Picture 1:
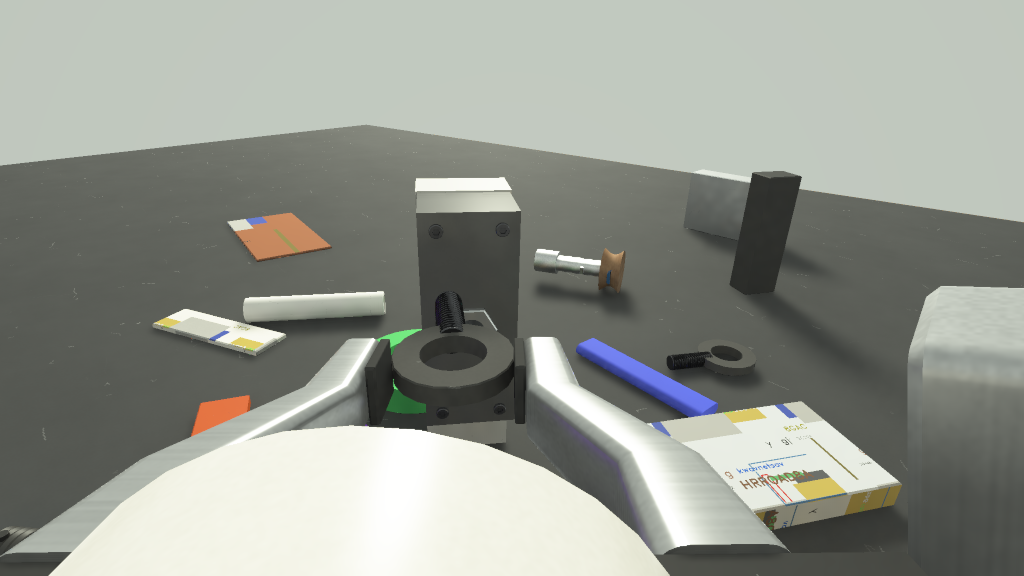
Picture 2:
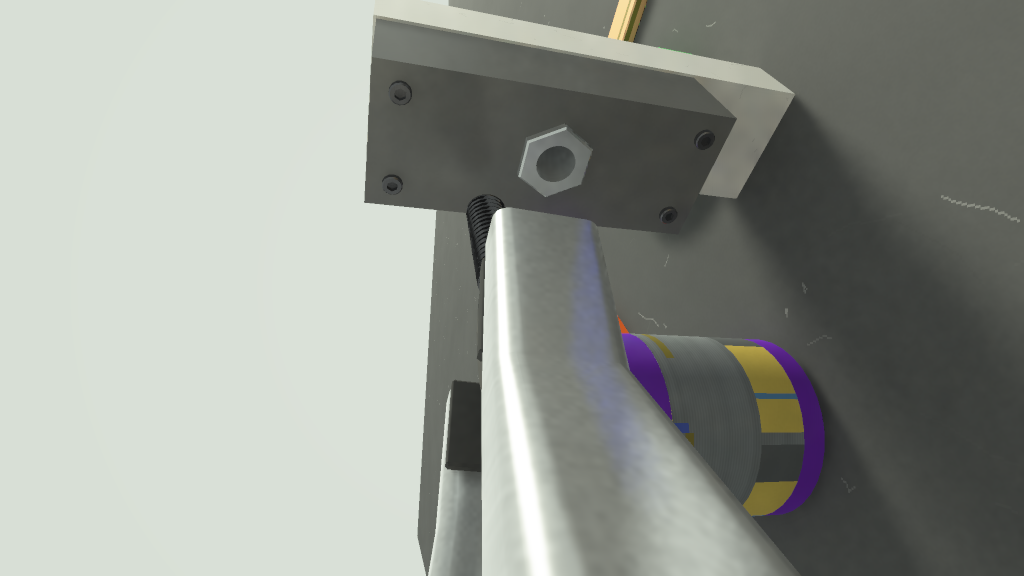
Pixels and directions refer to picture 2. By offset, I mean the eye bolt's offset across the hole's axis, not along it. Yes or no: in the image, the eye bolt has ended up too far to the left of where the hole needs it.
Yes
